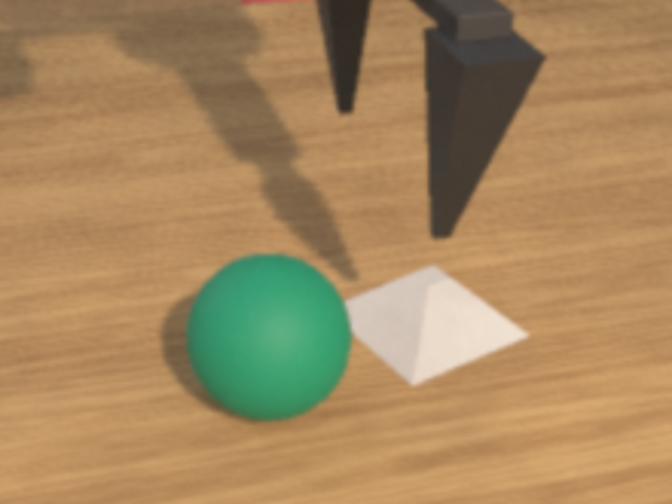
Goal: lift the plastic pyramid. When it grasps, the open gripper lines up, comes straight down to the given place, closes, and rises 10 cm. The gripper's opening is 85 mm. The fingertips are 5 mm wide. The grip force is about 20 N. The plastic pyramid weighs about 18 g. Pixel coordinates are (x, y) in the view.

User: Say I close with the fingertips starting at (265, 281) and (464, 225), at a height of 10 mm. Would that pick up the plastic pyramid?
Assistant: No.
